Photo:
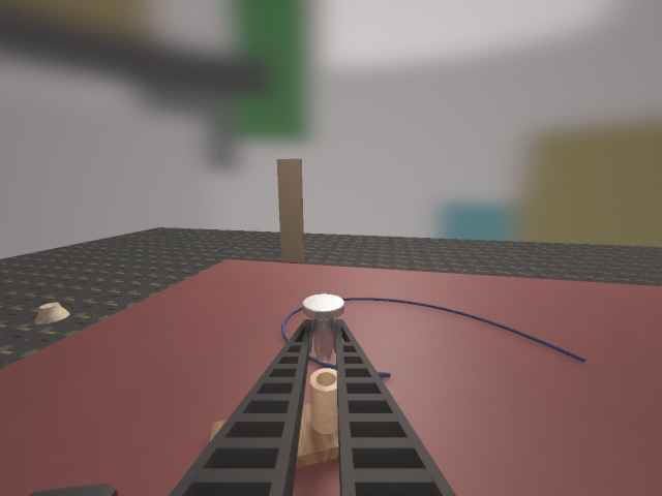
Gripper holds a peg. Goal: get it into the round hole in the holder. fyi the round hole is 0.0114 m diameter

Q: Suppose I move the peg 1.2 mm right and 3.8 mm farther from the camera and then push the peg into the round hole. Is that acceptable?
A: Not yet. That move goes the wrong way. Shift the peg 1.2 mm right and 3.8 mm closer to the camera. Then guide it straight in.
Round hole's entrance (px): [326, 378]
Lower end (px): [323, 358]
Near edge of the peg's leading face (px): [323, 362]
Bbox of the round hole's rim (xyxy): [316, 372, 336, 386]
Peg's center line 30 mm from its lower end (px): [323, 309]
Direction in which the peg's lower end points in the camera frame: [0.00, 0.98, 0.22]
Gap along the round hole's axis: 10.6 mm
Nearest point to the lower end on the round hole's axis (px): [326, 362]
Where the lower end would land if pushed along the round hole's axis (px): [324, 374]
